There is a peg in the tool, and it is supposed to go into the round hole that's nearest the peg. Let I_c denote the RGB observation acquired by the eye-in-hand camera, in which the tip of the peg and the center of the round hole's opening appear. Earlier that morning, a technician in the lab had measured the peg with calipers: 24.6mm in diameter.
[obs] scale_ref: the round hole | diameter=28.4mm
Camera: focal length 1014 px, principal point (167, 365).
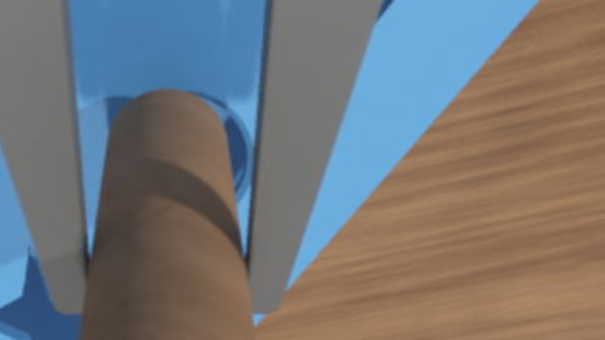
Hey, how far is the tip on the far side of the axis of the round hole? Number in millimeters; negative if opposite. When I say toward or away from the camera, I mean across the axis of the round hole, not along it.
-7

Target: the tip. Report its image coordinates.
(167, 148)

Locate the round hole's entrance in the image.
(181, 162)

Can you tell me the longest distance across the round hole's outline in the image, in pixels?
132

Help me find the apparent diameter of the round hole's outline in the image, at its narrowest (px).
125

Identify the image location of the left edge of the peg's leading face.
(106, 149)

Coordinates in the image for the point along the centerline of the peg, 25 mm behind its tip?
(167, 196)

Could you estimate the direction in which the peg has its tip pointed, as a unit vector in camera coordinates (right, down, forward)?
[0.00, -0.53, 0.85]

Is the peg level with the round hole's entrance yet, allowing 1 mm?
No

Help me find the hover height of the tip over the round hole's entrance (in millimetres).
9

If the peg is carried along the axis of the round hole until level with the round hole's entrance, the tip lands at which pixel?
(167, 132)
